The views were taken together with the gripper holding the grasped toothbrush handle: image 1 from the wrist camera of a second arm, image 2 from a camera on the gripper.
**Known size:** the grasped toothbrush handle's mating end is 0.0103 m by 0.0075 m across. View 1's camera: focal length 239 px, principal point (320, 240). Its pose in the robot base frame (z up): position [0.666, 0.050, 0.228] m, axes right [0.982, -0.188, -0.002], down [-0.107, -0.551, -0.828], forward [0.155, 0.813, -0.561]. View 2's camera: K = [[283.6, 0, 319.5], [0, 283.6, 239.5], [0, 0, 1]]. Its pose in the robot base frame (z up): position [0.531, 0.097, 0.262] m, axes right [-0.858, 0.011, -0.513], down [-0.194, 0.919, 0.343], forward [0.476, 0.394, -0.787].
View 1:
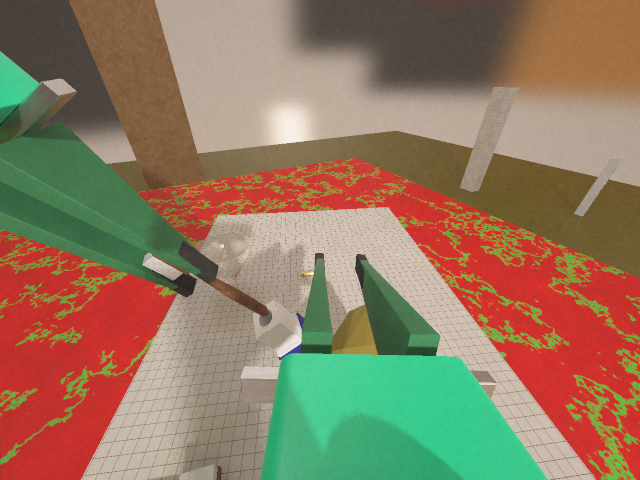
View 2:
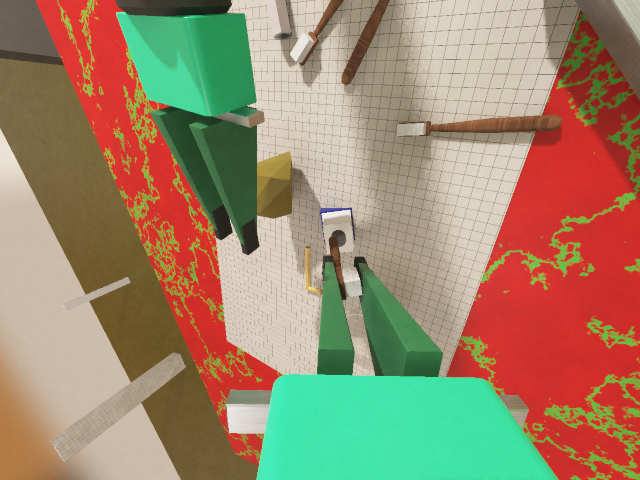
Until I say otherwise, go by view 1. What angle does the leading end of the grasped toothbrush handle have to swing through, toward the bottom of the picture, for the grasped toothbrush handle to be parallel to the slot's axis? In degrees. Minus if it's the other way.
5
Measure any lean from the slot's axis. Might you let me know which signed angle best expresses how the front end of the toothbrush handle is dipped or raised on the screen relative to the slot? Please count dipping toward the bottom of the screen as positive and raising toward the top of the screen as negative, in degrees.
-5°
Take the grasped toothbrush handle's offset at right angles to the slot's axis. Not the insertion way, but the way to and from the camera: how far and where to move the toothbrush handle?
3 mm farther from the camera
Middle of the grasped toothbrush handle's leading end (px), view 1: (266, 312)
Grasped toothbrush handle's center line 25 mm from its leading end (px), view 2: (334, 248)
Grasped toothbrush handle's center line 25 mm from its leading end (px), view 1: (248, 301)
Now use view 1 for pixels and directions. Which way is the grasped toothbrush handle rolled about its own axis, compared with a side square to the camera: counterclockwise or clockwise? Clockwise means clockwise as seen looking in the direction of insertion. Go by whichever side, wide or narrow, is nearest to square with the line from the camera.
Clockwise
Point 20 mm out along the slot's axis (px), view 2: (338, 245)
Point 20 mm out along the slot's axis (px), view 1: (251, 308)
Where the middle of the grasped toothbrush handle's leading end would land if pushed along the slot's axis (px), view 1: (270, 315)
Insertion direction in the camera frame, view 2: [0.04, -0.32, 0.94]
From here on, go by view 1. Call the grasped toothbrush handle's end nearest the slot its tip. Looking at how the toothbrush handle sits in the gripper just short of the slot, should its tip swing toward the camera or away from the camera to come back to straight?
Its tip should swing 2° toward the camera.
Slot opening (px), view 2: (338, 238)
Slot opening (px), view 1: (265, 318)
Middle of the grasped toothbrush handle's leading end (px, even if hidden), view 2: (332, 240)
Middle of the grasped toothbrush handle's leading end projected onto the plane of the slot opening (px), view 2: (332, 238)
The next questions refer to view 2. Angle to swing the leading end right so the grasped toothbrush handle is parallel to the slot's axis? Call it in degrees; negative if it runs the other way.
3
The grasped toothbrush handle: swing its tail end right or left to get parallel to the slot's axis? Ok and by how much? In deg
3° left
